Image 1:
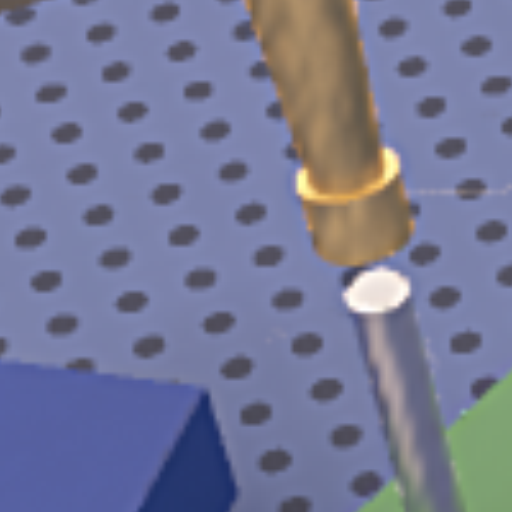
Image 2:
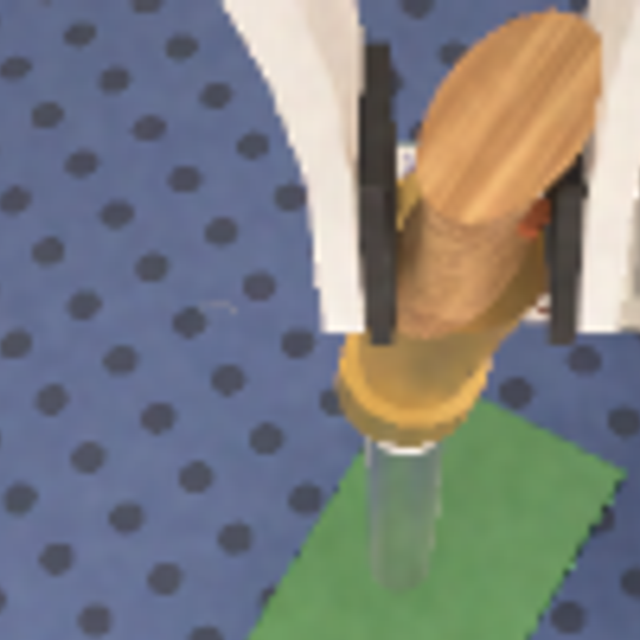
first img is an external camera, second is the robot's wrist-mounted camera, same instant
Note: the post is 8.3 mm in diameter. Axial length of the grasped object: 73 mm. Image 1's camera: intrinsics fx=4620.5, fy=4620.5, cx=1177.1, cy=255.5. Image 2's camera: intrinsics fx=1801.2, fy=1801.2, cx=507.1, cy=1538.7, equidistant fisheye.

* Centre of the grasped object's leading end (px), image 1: (364, 238)
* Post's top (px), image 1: (376, 287)
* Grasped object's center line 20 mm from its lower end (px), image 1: (330, 112)
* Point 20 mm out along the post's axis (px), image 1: (347, 177)
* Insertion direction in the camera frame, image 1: [0.07, 0.72, 0.69]
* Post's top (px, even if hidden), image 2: (406, 416)
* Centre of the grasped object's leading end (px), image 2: (406, 384)
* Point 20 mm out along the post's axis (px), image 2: (409, 342)
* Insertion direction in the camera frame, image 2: [-0.07, -0.25, 0.97]
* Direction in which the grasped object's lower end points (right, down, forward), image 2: [-0.14, -0.38, 0.91]
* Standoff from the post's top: 9.1 mm
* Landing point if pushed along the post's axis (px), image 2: (404, 416)
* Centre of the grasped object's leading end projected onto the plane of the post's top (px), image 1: (377, 287)
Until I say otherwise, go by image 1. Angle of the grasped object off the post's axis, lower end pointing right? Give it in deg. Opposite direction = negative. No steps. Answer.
0
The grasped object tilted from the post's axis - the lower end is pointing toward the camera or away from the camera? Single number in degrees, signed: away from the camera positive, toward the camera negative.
-9
